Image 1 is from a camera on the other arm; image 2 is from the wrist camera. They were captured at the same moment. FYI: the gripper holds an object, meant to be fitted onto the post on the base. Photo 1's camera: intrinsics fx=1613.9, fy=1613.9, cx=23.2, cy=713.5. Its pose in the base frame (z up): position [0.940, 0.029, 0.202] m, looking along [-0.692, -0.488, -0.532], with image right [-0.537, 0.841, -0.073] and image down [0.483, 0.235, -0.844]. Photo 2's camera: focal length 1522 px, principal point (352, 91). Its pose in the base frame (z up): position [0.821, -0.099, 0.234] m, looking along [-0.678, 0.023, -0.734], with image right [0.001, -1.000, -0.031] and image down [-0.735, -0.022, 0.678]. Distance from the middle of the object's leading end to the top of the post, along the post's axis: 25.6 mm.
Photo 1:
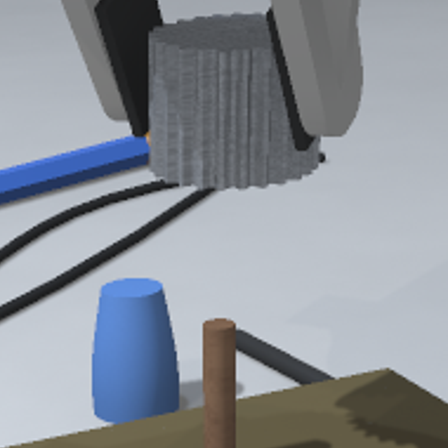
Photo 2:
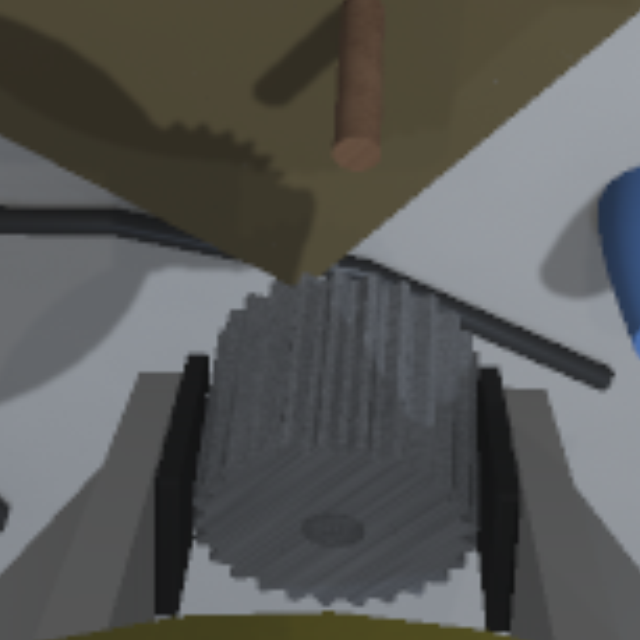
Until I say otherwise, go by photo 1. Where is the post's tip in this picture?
(218, 323)

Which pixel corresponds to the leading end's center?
(233, 165)

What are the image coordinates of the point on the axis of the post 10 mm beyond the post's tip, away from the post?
(218, 267)

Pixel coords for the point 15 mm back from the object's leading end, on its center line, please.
(235, 71)

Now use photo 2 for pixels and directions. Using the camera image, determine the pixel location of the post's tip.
(356, 154)

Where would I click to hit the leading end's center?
(347, 358)

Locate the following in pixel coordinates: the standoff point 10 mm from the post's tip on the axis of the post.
(354, 216)

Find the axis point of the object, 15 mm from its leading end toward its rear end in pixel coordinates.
(337, 476)

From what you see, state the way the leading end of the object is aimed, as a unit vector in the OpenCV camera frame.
[0.06, -0.66, 0.75]

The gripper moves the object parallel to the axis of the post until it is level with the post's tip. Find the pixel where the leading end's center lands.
(354, 186)

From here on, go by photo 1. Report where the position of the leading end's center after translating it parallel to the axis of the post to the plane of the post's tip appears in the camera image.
(234, 314)

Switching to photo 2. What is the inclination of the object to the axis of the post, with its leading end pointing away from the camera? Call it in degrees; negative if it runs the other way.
1

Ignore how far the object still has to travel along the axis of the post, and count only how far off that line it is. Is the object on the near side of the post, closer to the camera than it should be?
No

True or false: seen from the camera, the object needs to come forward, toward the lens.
True

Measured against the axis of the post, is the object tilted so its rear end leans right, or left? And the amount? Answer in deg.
2° left

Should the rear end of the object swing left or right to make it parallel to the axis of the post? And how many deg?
2° right
